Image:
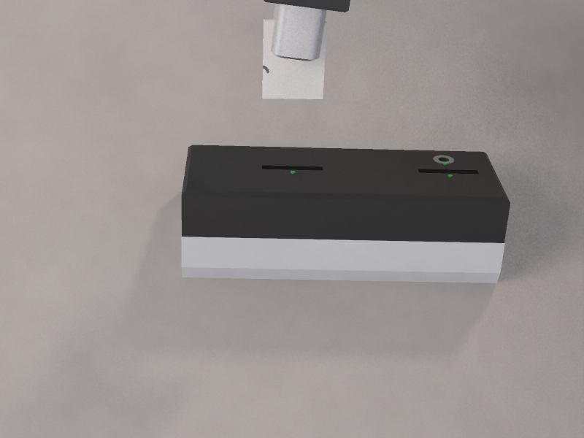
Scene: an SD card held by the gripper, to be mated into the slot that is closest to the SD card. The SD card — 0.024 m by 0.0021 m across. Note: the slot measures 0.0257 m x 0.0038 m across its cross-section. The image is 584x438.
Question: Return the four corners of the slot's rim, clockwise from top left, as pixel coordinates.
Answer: (262, 165), (322, 166), (323, 170), (262, 169)
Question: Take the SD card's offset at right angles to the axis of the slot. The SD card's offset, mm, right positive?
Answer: -1 mm
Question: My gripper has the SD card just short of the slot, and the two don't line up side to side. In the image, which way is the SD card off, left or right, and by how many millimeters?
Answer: Left, 1 mm
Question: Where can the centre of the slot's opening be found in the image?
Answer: (292, 167)
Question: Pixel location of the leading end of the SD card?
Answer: (292, 98)
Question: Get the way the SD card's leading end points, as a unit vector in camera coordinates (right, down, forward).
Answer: [-0.03, 0.87, 0.50]
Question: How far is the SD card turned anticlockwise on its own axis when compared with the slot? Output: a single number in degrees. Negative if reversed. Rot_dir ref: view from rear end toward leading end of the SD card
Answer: 0
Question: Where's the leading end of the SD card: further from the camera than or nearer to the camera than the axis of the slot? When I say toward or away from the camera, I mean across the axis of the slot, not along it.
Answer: nearer
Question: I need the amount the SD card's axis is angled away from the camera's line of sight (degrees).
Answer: 67°
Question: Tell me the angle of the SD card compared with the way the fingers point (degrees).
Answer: 7°
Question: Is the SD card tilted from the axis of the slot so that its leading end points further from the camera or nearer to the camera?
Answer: further
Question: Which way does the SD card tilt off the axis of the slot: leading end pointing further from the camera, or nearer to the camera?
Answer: further
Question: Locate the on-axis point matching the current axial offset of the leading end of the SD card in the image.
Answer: (296, 87)
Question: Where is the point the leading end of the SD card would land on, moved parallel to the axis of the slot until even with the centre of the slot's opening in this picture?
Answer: (289, 180)
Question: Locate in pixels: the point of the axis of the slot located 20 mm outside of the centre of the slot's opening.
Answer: (294, 124)
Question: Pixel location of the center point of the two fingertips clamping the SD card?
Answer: (294, 50)
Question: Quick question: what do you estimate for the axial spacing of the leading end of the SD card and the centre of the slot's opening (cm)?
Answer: 3.6 cm
